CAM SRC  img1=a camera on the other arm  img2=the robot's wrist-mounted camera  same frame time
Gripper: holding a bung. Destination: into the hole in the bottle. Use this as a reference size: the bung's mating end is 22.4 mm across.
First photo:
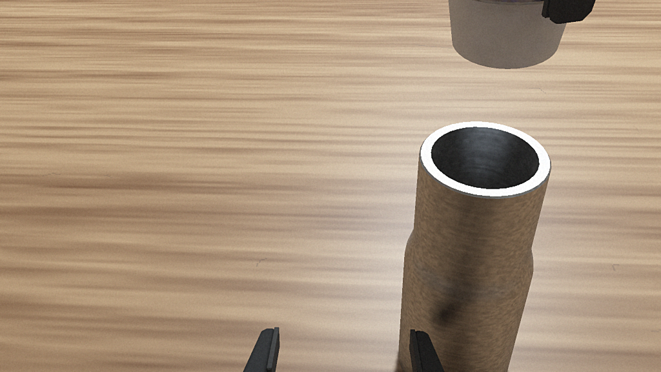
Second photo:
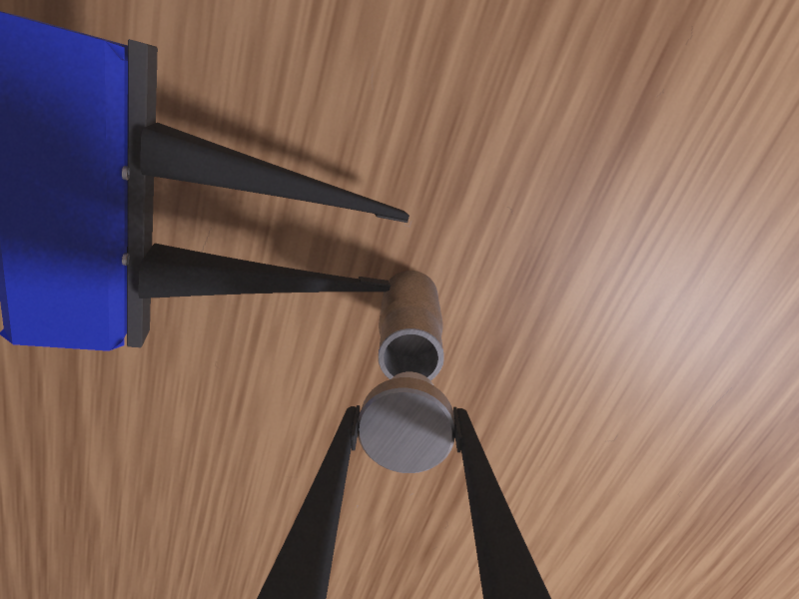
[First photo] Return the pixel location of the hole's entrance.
(484, 155)
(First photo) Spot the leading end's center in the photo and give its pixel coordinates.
(504, 40)
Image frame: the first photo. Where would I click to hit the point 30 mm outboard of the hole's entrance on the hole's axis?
(505, 25)
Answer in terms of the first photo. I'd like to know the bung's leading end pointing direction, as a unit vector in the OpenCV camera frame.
[0.09, 0.72, 0.69]
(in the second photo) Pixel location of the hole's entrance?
(410, 358)
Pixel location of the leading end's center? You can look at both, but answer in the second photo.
(410, 395)
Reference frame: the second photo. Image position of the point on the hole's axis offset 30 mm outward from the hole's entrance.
(411, 399)
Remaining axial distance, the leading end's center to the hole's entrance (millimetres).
27.2 mm
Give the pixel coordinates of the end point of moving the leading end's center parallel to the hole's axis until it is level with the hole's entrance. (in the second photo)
(410, 359)
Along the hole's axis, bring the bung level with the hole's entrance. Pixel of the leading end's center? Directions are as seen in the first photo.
(485, 156)
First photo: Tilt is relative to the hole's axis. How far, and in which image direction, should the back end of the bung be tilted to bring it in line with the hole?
2° to the right
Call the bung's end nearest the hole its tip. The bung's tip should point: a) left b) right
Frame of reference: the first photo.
a
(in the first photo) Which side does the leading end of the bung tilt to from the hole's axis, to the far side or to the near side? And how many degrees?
Far side, 6°
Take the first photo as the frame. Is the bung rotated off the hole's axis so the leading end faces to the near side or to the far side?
Far side
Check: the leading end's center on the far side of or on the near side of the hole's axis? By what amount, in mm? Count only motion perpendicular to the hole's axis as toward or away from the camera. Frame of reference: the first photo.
Near side, 0.2 mm
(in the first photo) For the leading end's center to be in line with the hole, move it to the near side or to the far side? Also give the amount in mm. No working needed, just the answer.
Far side, 0.2 mm
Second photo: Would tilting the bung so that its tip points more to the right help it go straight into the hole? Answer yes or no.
no
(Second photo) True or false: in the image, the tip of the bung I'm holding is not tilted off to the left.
True
